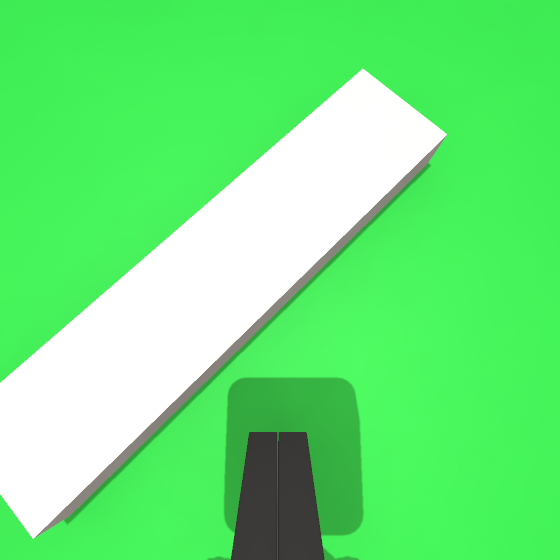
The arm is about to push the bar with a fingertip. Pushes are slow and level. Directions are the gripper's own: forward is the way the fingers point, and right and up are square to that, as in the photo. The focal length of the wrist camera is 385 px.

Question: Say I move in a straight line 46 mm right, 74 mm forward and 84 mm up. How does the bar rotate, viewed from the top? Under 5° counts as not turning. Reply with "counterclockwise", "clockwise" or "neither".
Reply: counterclockwise

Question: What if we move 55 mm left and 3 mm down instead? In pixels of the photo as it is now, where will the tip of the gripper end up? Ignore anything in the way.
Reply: [109, 462]

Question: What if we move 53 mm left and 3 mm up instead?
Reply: [110, 450]
